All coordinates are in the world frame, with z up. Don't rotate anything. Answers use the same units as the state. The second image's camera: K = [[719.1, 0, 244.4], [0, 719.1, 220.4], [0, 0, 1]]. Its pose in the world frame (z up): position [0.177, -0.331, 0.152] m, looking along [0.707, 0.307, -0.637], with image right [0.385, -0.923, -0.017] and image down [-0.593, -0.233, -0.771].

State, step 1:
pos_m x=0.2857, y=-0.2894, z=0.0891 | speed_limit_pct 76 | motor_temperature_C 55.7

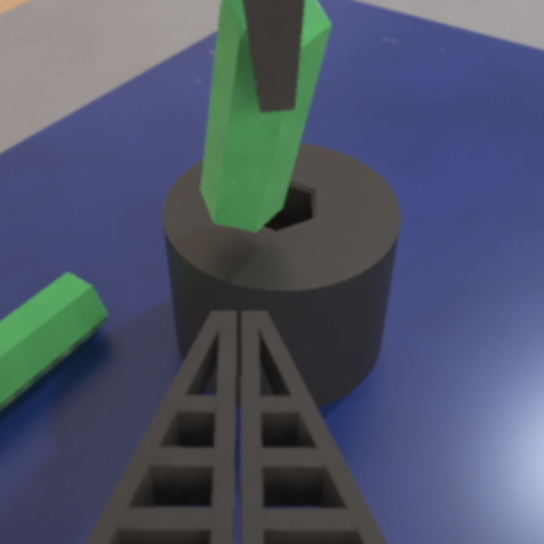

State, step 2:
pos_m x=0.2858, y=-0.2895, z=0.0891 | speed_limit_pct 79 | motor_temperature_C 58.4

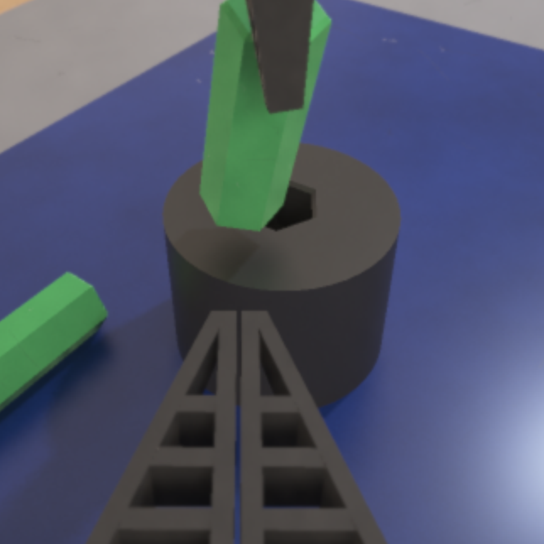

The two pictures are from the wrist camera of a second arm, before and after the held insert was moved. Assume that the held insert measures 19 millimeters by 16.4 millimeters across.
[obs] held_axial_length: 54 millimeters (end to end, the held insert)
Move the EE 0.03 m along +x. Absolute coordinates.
x=0.3158, y=-0.2895, z=0.0891
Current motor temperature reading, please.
58.4 C
